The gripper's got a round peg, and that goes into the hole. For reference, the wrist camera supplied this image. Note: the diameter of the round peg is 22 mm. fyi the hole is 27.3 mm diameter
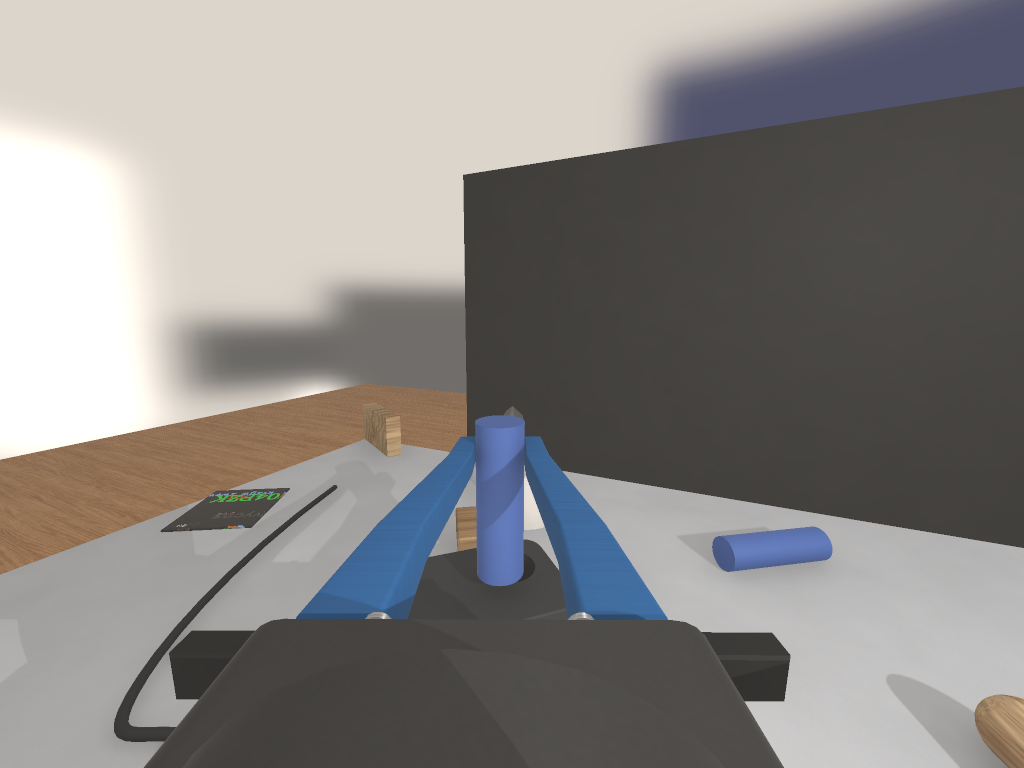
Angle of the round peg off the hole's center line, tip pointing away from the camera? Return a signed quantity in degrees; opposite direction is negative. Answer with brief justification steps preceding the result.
If it were straight, the round peg would be seen about 56° from end-on
It's seen about 56° from end-on
Its upper end leans 56 - 56 = 0°
=> 0

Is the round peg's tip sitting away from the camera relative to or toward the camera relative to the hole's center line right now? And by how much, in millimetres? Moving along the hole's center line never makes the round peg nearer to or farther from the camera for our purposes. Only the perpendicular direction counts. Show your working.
Tip at x=500, y=570, hole at x=509, y=565
Gap along the axis ≈ 8.6 mm
Pushed straight in, it lands at x=500, y=587
Its miss has a component of 21.2 px toward the camera
Scale that way ≈ 1.28 px/mm
Offset = 21.2 / 1.28 = 16.6 mm
=> toward, 16.6 mm

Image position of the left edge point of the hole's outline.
x=482, y=566

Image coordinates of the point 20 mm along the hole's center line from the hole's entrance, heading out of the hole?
x=509, y=530

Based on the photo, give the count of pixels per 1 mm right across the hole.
1.9

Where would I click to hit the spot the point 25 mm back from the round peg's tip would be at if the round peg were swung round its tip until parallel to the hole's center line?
x=500, y=522
